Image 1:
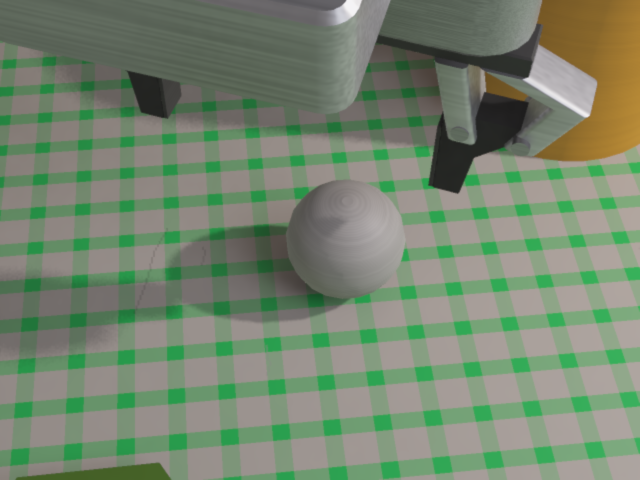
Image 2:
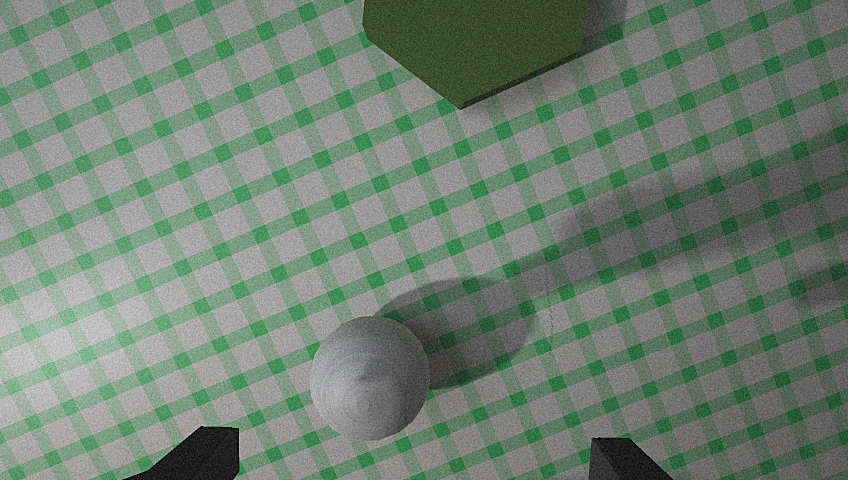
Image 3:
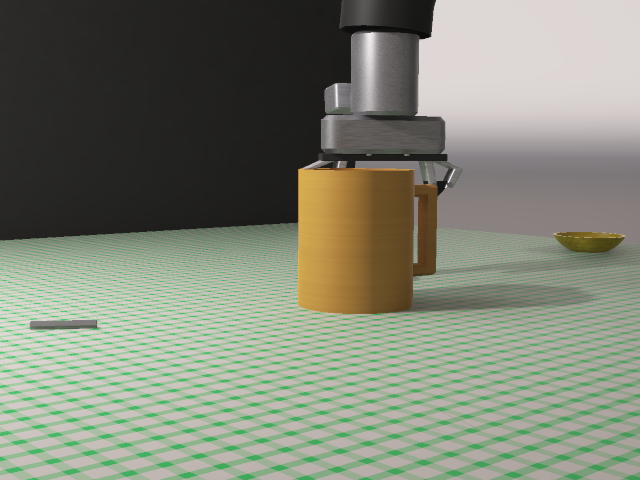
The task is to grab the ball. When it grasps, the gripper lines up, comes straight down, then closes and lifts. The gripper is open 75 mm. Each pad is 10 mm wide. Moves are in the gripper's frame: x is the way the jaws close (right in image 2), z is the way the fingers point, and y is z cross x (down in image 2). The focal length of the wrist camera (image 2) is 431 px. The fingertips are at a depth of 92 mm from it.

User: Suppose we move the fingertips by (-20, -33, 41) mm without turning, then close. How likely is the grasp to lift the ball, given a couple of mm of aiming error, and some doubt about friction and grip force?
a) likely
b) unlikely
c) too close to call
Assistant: b

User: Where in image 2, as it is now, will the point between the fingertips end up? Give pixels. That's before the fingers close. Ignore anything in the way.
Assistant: (355, 267)

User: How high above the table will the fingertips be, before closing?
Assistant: 17 mm

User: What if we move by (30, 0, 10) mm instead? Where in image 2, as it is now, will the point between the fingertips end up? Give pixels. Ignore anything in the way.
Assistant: (543, 431)

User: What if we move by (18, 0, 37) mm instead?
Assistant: (476, 381)

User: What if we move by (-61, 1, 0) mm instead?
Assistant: (128, 450)
